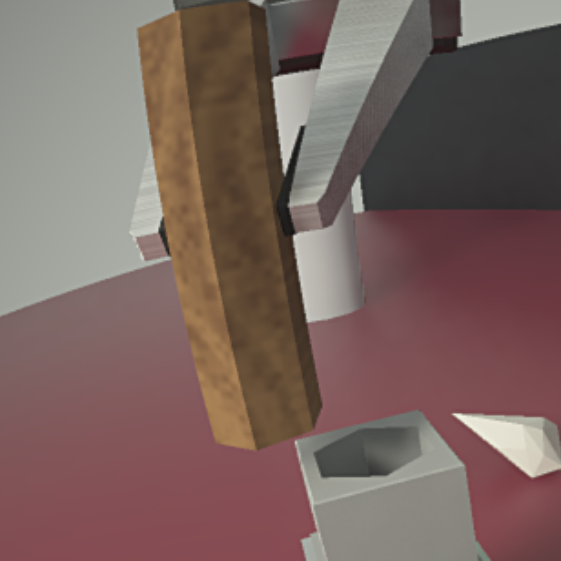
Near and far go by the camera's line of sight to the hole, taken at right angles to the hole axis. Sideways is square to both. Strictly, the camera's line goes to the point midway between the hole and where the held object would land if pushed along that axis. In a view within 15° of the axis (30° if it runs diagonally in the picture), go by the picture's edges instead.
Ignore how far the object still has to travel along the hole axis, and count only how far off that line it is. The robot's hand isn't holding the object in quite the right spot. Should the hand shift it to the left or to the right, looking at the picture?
It should shift it to the right.
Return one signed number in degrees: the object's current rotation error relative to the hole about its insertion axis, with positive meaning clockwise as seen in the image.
17
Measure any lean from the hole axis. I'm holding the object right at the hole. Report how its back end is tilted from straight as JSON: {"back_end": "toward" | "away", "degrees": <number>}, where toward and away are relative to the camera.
{"back_end": "toward", "degrees": 3}
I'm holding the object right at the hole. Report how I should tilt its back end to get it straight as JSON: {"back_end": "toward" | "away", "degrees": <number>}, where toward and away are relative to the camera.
{"back_end": "away", "degrees": 3}
